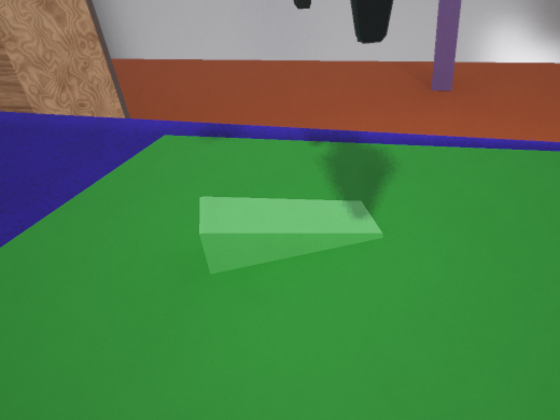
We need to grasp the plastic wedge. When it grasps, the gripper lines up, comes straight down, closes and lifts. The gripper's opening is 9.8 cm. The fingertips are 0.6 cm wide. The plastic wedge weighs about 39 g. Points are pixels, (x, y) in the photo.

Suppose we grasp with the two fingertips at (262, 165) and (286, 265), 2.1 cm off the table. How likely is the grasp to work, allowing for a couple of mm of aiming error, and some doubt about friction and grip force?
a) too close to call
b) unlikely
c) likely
b
